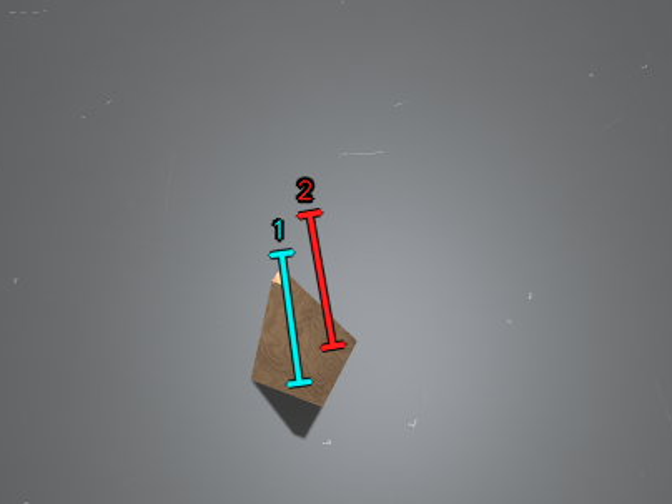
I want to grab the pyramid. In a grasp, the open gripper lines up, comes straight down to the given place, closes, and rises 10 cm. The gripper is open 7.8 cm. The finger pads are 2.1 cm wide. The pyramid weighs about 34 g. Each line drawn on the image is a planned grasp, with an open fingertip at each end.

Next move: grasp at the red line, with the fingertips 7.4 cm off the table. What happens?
The fingers miss it, and close on air.
